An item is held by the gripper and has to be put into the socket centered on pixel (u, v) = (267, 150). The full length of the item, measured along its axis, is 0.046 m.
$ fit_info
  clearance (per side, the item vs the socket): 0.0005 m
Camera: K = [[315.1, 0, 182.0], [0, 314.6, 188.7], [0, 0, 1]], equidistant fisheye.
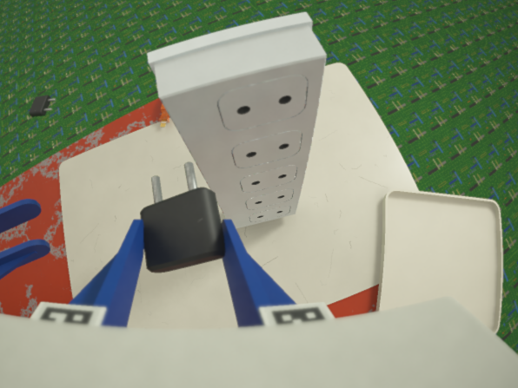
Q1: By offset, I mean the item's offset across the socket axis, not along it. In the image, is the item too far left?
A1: Yes
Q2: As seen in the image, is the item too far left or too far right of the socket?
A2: Too far left
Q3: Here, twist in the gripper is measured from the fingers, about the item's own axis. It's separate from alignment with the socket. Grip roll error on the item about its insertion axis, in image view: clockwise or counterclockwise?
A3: counterclockwise
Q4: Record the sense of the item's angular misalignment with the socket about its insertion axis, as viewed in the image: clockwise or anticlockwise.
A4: anticlockwise
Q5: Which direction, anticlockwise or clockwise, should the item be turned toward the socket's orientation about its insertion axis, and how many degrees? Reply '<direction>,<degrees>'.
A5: clockwise,15
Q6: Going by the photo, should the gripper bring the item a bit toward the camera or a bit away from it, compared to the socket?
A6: A bit away from the camera, 24 mm.
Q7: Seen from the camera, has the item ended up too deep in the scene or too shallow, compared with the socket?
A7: Too shallow
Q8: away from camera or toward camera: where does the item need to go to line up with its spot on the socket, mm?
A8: away from camera, 24 mm
